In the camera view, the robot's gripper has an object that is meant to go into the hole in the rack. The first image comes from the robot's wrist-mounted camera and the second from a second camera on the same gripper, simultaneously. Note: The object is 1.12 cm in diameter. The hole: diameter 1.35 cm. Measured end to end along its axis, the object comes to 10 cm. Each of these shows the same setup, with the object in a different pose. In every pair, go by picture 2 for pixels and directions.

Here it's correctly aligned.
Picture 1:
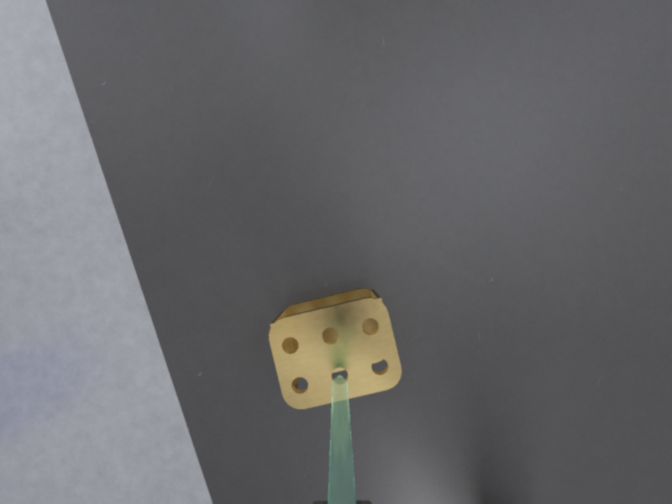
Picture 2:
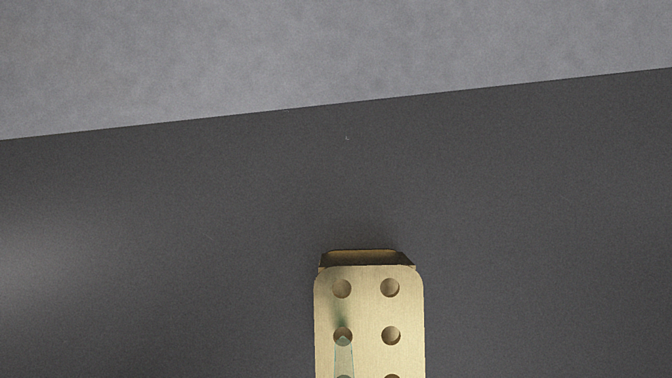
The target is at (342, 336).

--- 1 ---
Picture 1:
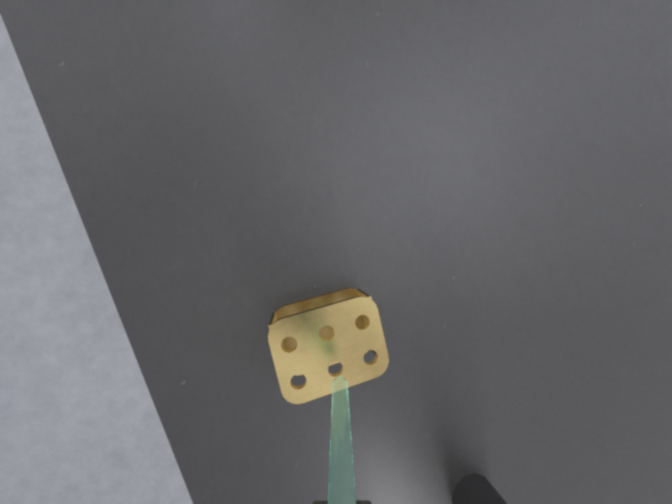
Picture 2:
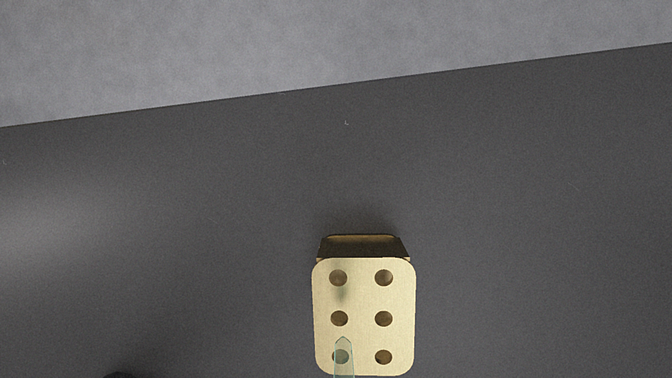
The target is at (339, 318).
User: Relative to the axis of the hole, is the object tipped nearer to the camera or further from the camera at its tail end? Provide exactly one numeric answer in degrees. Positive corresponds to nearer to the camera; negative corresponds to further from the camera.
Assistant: 10
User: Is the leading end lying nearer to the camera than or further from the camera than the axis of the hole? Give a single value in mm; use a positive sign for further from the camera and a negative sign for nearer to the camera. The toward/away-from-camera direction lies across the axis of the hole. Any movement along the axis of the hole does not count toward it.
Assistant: 0.7
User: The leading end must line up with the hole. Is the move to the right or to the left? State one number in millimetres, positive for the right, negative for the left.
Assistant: -3.1
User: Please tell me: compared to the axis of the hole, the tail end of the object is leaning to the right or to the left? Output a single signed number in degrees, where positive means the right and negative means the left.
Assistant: 2
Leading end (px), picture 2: (342, 337)
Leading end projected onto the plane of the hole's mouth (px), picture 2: (343, 319)
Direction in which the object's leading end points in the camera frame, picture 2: [0.01, -0.01, 1.00]

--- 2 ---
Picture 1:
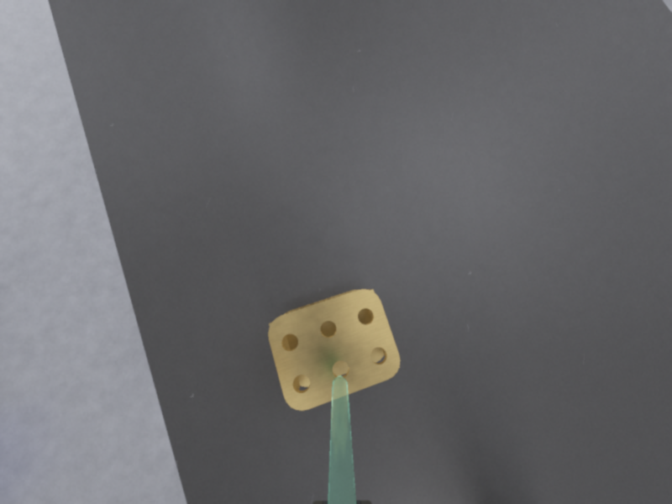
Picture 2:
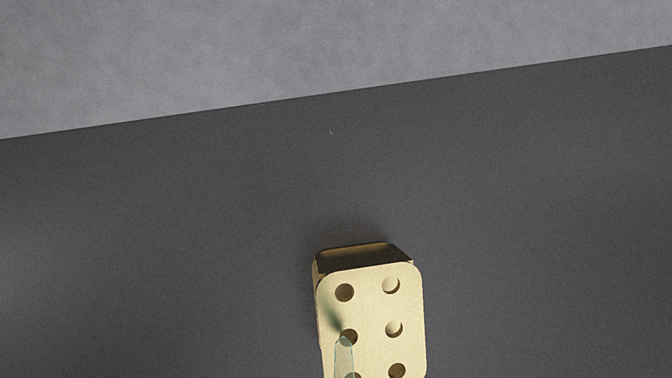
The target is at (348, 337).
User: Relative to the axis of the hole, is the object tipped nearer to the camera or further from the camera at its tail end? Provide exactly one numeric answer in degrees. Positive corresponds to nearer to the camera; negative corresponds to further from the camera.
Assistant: 8
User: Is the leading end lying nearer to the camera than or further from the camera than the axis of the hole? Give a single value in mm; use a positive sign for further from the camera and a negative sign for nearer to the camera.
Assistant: -3.0
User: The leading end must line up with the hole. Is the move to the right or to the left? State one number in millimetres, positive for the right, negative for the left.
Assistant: 3.8
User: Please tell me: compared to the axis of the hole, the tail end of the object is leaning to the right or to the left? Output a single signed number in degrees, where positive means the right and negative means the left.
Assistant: -7
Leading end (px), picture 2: (342, 337)
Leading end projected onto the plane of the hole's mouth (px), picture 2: (342, 335)
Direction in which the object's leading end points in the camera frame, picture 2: [0.01, -0.01, 1.00]

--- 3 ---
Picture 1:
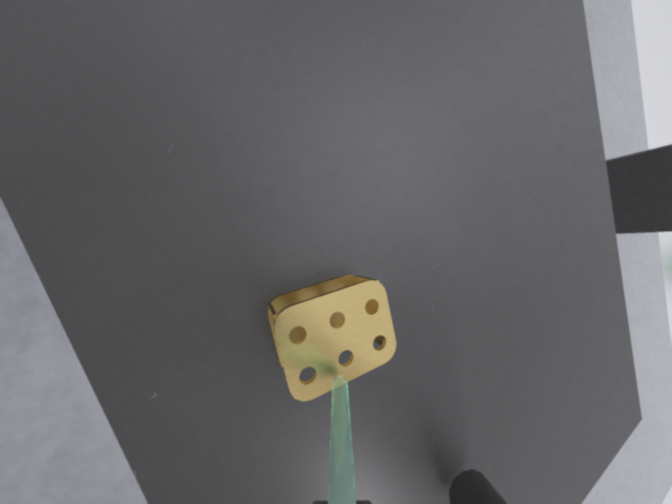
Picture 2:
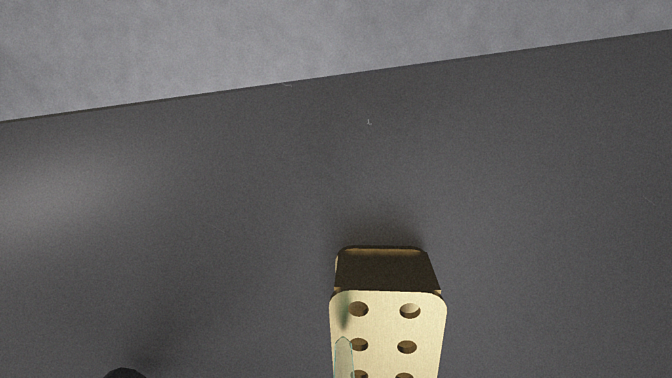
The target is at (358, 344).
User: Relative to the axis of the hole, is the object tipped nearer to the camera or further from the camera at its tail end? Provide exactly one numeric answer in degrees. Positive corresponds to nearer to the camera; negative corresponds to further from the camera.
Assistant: 22
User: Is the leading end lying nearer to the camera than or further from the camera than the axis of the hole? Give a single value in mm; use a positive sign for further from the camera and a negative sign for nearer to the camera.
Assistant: -8.8
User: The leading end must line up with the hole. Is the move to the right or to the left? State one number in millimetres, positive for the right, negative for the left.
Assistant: 11.1
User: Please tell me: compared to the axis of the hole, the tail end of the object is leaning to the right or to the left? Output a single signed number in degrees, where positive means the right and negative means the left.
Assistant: 4
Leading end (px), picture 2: (342, 337)
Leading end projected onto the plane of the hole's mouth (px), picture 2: (343, 334)
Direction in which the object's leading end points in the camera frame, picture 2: [0.01, -0.01, 1.00]
